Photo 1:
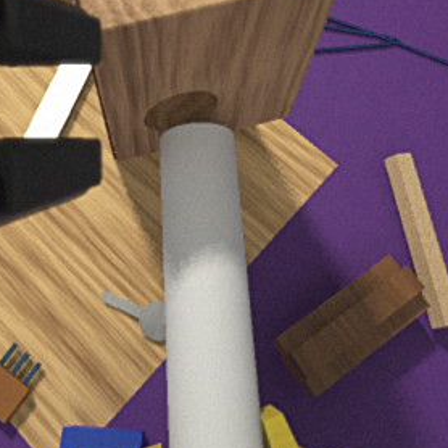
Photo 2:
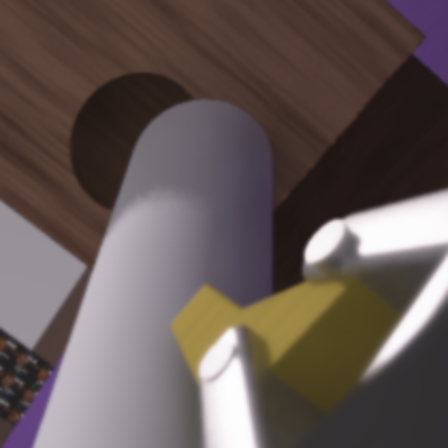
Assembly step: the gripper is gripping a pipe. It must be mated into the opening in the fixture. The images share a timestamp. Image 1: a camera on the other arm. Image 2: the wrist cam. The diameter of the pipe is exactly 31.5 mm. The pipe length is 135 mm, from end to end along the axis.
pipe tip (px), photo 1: (196, 138)
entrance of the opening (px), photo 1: (181, 111)
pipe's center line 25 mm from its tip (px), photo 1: (200, 195)
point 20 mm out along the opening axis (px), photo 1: (195, 155)
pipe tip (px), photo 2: (200, 171)
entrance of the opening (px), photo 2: (137, 146)
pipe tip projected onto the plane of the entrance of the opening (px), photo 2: (196, 165)
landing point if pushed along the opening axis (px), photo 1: (191, 123)

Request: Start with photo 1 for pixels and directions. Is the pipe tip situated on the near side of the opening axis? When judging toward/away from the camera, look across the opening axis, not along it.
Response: no

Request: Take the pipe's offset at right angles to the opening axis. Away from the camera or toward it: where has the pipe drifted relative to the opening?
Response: Away from it

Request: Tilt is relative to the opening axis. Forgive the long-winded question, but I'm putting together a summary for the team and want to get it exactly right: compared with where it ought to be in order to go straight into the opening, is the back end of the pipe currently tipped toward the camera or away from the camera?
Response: Toward

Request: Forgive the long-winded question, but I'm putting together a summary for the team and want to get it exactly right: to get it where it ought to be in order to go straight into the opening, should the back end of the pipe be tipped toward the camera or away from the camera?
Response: Away

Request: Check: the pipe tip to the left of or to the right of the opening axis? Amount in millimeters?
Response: 2.5 mm right

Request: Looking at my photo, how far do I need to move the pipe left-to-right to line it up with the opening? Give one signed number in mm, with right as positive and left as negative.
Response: -2.5 mm

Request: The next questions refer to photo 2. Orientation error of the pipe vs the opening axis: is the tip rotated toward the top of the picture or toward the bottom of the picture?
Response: up

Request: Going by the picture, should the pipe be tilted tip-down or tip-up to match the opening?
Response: tip-down
